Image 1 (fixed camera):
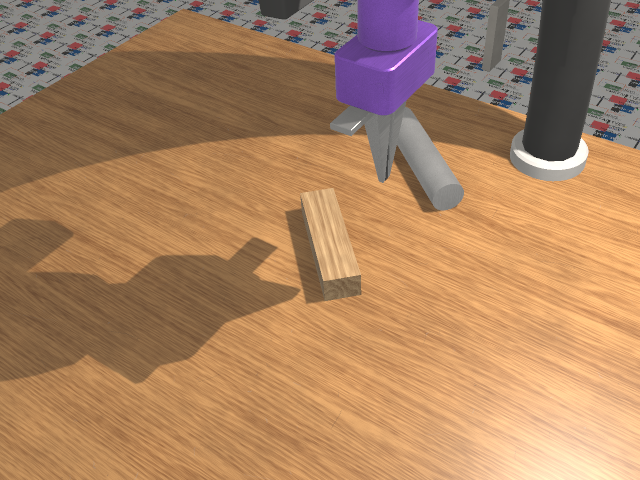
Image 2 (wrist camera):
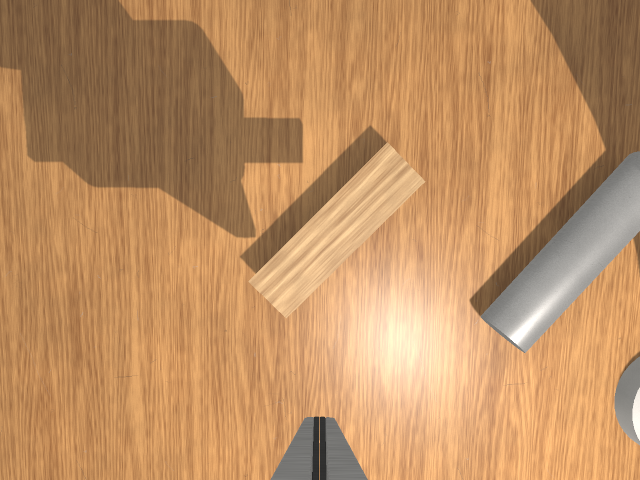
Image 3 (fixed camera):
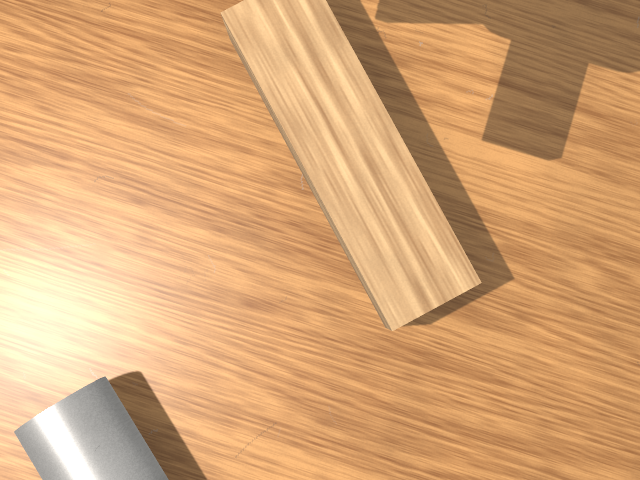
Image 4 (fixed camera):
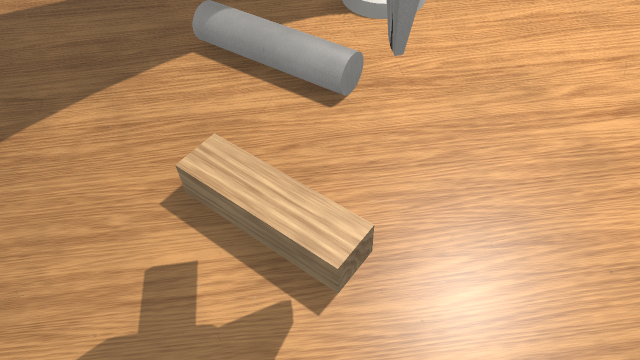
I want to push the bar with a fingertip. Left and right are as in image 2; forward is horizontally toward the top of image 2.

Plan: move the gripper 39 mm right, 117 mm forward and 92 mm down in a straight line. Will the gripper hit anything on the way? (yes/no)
no
